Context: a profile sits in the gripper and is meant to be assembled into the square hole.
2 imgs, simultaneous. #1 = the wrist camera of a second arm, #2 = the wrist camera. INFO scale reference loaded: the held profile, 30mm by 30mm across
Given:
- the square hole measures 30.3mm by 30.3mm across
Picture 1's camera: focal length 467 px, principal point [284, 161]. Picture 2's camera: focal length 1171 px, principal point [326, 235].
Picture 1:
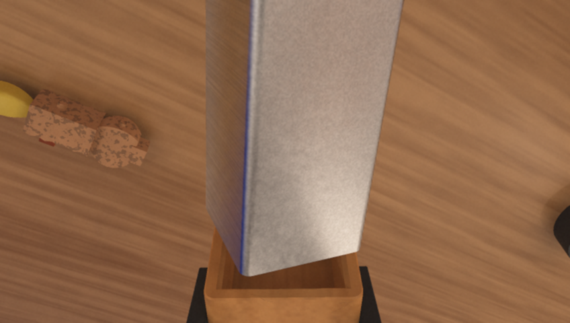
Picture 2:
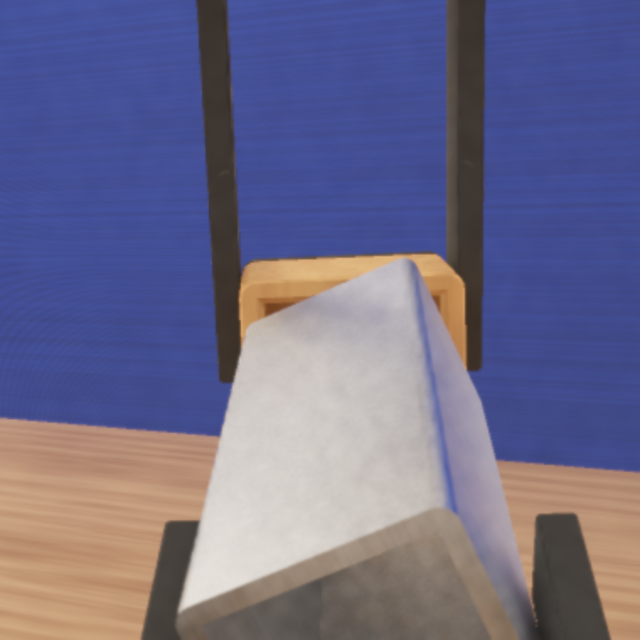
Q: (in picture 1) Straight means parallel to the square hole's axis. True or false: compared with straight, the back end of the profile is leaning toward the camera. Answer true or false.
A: false
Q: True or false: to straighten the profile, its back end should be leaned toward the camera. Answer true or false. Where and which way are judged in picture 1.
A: true
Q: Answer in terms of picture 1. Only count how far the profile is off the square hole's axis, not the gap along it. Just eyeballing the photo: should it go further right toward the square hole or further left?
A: It should go further right.
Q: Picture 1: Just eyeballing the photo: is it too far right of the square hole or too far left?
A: It's too far left.
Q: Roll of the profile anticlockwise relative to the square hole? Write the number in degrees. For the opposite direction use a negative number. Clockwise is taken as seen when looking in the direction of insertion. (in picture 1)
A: +23
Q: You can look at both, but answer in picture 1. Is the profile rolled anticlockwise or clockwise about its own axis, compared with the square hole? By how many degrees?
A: Anticlockwise, 23°
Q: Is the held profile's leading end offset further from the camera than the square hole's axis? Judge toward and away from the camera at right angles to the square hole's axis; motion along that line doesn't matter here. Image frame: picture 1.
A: No
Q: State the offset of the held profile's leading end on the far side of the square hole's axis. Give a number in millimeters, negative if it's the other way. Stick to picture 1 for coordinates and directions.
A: -6
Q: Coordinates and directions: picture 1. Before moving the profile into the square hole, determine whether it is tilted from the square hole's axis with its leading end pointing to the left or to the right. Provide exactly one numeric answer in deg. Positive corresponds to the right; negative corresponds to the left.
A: -4
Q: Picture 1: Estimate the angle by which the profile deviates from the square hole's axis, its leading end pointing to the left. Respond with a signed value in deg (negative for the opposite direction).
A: +4
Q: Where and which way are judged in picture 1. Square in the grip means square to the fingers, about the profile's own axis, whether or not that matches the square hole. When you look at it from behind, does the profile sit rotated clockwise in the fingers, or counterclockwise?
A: counterclockwise
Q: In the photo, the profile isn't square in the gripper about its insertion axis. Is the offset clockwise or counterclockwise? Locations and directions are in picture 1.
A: Counterclockwise
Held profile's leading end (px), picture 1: [279, 226]
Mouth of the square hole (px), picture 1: [283, 240]
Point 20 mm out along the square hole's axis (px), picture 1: [282, 181]
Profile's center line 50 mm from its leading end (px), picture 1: [296, 17]
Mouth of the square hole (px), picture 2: [355, 387]
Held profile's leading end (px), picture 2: [364, 370]
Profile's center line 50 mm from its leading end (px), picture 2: [368, 532]
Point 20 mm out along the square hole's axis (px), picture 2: [365, 421]
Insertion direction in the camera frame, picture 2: [-0.05, -0.14, 0.99]
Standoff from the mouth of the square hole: 11 mm
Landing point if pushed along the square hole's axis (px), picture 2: [359, 354]
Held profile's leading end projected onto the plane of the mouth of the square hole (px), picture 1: [280, 256]
